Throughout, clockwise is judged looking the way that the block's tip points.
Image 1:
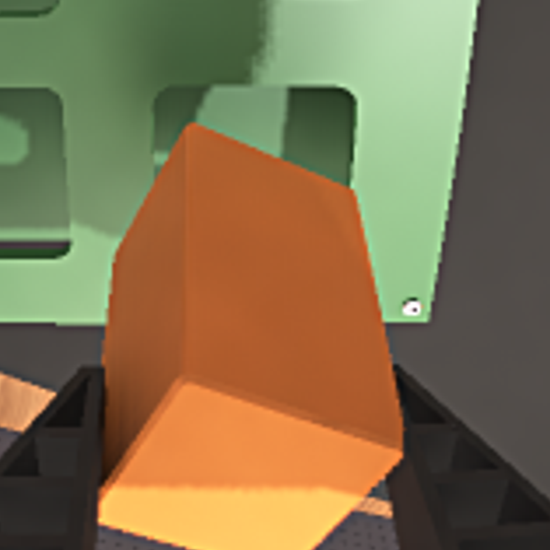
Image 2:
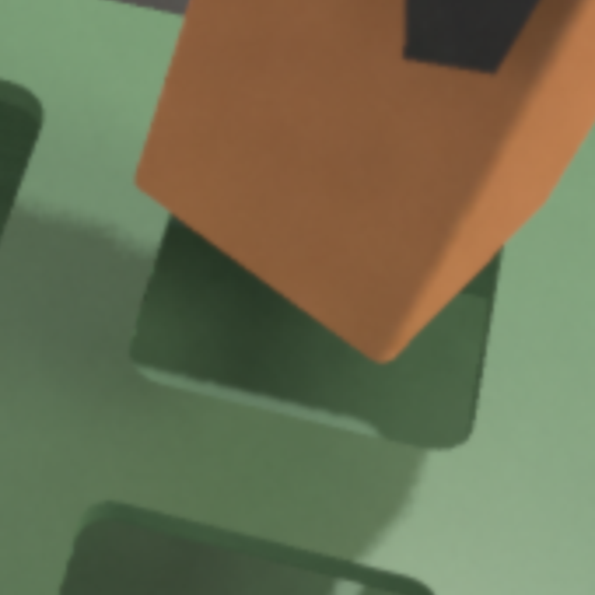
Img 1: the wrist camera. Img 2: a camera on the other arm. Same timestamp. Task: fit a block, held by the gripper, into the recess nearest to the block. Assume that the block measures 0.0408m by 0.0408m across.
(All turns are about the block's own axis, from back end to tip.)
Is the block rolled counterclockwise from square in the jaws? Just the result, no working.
No
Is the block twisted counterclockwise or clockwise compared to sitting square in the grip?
Clockwise
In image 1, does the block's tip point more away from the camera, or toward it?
Away
